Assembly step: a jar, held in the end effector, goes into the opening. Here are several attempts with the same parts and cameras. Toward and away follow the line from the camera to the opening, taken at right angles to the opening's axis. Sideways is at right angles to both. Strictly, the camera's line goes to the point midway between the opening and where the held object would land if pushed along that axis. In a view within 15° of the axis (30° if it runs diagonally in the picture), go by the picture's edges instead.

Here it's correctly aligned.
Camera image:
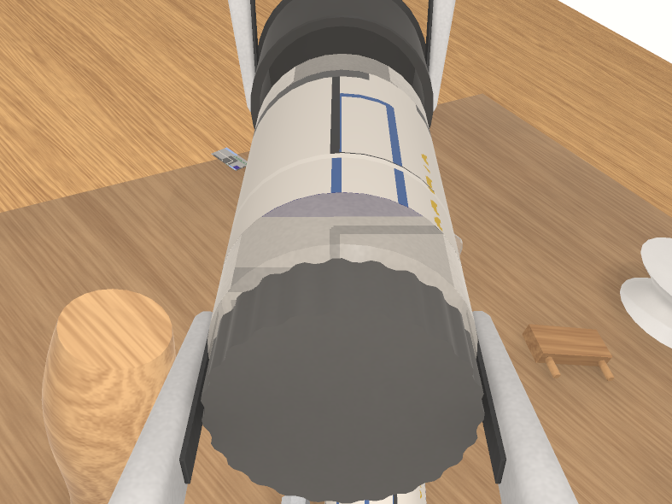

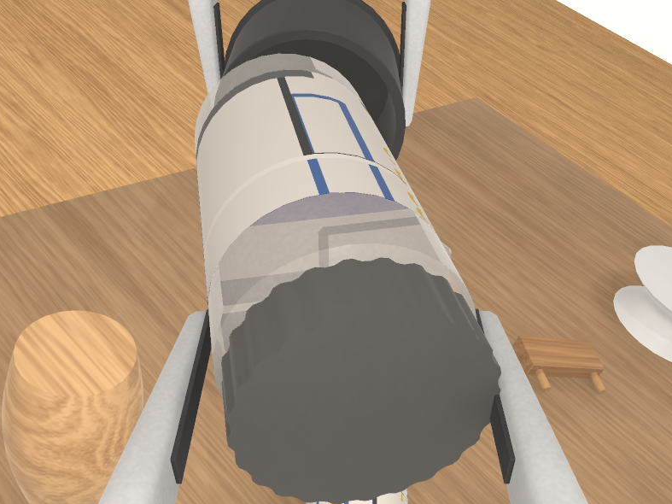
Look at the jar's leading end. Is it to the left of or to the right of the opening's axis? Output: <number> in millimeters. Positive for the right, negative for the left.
-6.8

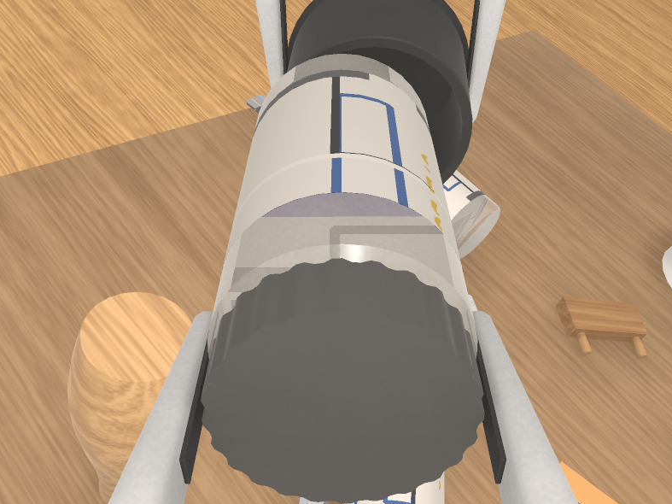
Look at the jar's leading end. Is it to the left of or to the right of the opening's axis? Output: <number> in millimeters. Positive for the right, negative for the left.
-8.2
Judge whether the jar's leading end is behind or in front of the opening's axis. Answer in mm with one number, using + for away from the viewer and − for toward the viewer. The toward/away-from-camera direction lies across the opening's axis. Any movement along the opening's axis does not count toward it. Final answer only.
0.6

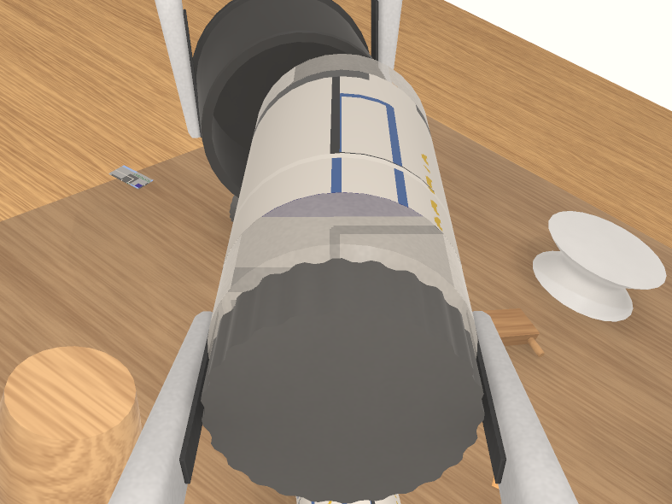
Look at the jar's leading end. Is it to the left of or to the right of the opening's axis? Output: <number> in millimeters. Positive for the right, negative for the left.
9.4
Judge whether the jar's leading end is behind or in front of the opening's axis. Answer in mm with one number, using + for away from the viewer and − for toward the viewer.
4.1

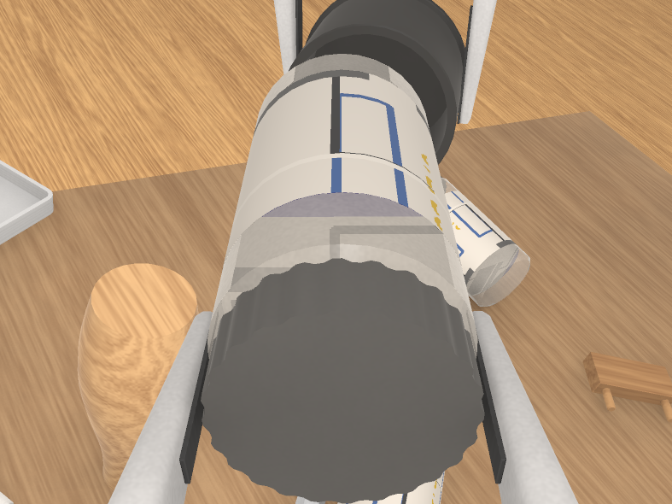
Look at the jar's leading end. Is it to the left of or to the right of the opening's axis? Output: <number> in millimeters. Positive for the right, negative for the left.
-4.0
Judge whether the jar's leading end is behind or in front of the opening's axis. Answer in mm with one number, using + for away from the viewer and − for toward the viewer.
-2.2

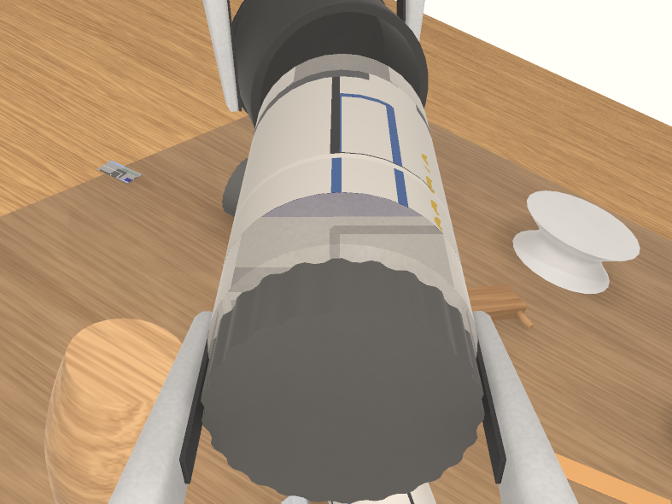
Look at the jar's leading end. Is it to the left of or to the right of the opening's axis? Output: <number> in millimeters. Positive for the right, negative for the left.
-4.9
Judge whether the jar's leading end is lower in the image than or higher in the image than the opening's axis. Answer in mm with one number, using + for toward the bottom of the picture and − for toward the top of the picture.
3.2

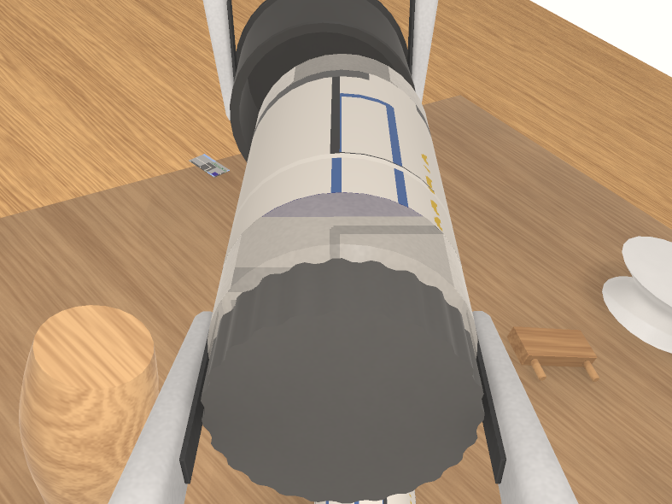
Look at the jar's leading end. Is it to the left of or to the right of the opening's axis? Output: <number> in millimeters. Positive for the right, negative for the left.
4.4
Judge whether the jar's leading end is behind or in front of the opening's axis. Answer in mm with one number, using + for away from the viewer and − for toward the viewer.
0.6

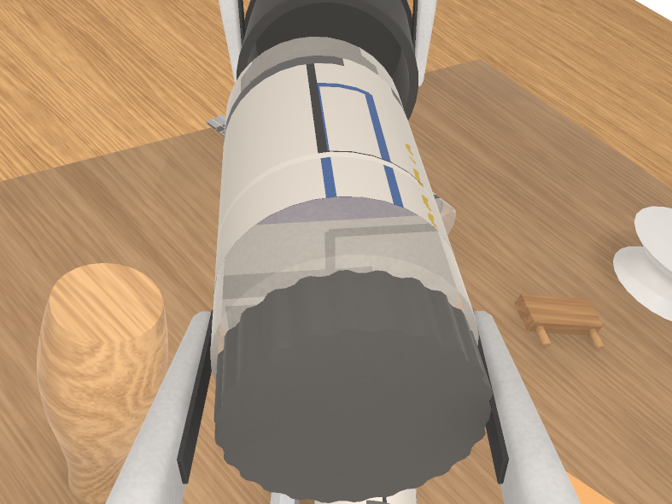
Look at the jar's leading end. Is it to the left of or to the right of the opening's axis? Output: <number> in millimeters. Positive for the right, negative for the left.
-3.2
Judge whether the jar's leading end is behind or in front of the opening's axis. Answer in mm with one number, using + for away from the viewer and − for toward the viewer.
-1.0
